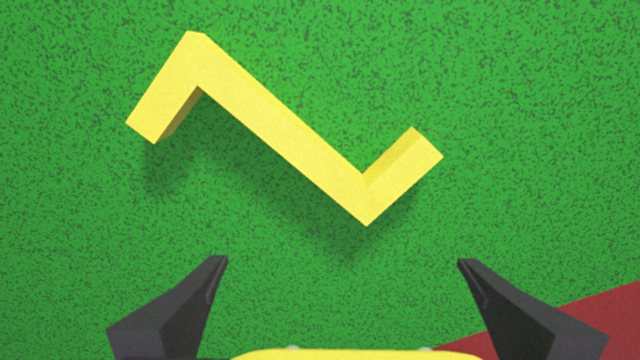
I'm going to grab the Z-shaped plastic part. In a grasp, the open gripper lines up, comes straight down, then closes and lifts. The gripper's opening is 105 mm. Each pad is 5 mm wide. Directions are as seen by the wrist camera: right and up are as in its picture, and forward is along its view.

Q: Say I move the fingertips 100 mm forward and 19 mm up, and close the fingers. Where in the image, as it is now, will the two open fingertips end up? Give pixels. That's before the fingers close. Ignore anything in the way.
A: (265, 201) and (400, 203)

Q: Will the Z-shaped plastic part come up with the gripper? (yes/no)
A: no
